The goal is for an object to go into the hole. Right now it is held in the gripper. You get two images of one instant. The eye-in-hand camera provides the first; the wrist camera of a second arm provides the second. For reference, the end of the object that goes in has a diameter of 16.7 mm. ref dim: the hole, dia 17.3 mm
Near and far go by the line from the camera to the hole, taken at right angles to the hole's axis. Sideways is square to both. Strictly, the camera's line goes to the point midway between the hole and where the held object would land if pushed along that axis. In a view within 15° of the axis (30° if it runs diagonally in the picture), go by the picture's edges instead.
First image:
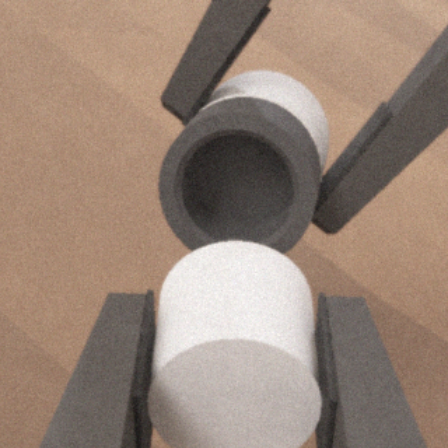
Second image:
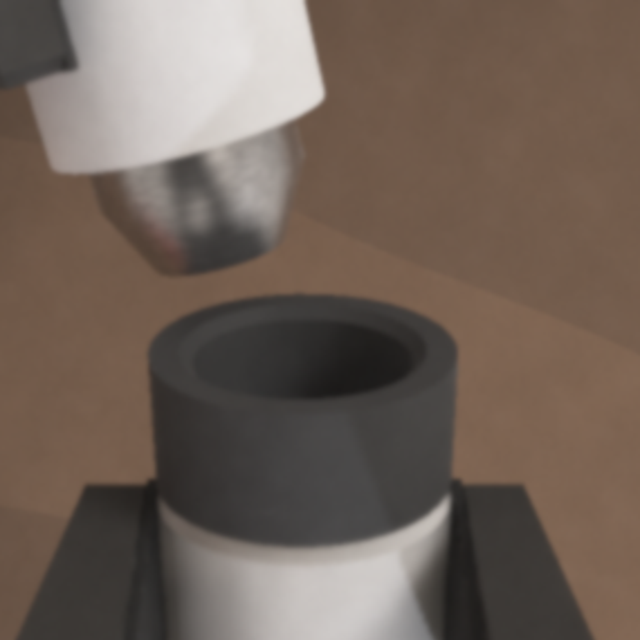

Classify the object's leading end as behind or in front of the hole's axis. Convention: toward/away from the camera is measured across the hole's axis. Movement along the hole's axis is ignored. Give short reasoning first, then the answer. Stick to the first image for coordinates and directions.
The first image: tip at (236, 268), hole at (236, 193)
The second image: tip at (220, 252), hole at (302, 348)
Let g be the gap along the axis, d the offset away from the first image's camera, and s the offset to the right in the first image
s ≈ 4.6 mm
In the first image it looks 10.0 mm out along the axis: 0.33 g + 0.94 d - 0.05 s = 10.0
In the second image it looks 7.6 mm out along the axis: 0.92 g + 0.37 d - 0.09 s = 7.6
Solving: g = 5.0 mm, d = 9.1 mm
So: behind
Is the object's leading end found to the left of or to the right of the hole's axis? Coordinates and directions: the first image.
right
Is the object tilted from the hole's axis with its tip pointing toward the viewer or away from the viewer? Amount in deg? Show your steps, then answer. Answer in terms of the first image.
Tip at (236, 268)
30 mm back along its center line: (234, 399)
If it were straight, that would be at (199, 359)
The difference has a component of 25.4 px away from the viewer
At about 6.91 px/mm, that's 25.4 / 6.91 = 3.7 mm
Its tail end leans asin(3.7 / 30) = 7° that way, so its tip points toward the viewer
So: toward, 7°
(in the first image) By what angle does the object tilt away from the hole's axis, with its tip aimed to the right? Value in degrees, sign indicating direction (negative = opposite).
-12
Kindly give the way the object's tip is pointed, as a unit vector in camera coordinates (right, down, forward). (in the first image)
[0.01, -0.64, 0.77]
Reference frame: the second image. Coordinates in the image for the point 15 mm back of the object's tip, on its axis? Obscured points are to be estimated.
(169, 61)
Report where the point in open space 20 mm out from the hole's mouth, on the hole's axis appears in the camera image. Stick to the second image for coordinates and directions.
(301, 82)
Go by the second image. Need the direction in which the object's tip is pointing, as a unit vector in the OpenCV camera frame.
[0.23, 0.86, 0.46]
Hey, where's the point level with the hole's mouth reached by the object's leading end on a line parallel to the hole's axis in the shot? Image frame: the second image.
(222, 312)
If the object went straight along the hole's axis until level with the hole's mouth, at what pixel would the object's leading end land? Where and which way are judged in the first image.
(241, 256)
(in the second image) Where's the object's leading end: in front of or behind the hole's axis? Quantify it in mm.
behind, 7.9 mm
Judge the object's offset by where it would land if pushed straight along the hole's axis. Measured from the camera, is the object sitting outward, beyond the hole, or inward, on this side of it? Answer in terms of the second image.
Outward
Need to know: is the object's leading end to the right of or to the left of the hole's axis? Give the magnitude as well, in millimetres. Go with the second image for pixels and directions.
left, 6.4 mm
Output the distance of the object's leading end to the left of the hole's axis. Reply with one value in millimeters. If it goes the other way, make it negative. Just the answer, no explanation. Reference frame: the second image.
6.4
